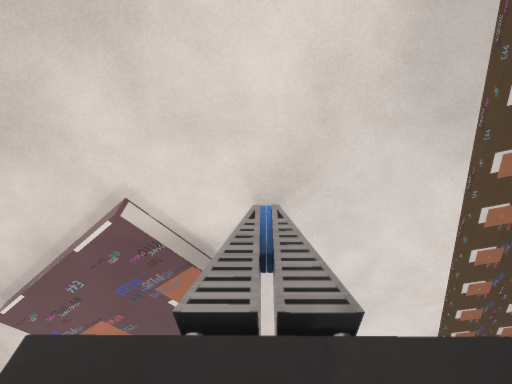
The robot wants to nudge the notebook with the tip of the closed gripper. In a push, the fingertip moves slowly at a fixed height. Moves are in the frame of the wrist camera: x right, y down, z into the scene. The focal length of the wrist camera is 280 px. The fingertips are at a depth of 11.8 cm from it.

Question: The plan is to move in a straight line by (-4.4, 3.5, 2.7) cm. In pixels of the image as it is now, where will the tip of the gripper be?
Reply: (179, 276)

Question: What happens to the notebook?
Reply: It slides along with almost no turn.

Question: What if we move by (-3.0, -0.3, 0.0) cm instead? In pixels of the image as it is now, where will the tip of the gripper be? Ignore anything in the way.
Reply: (194, 206)

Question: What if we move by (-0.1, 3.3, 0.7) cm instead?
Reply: (264, 286)

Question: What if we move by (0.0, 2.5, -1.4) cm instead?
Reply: (267, 283)
